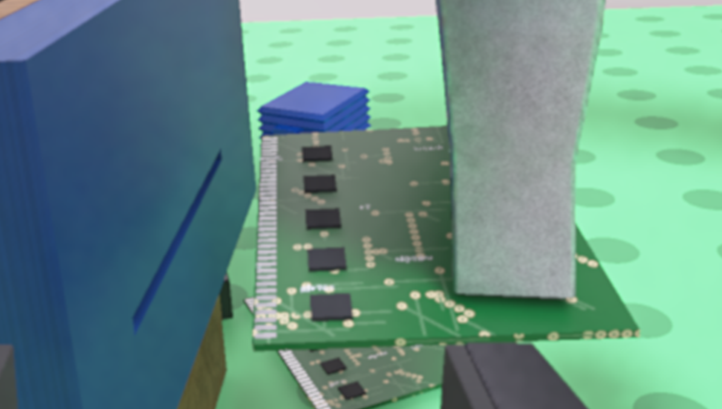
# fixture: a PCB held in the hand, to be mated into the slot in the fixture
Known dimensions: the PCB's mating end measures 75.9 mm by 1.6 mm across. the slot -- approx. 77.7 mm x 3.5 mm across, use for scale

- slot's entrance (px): (186, 222)
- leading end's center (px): (257, 222)
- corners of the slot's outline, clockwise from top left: (221, 147), (222, 160), (134, 335), (132, 317)
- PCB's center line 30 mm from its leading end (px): (402, 215)
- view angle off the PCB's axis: 86.4°
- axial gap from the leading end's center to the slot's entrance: 15.5 mm
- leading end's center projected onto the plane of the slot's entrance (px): (185, 222)
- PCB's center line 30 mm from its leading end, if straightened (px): (404, 222)

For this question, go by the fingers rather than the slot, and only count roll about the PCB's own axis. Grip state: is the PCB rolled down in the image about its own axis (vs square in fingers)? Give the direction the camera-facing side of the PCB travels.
yes

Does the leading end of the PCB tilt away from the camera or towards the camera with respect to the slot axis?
towards

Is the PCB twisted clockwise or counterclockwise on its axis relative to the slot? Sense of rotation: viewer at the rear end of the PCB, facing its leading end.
counterclockwise

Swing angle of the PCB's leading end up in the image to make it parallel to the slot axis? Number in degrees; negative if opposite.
+2.9
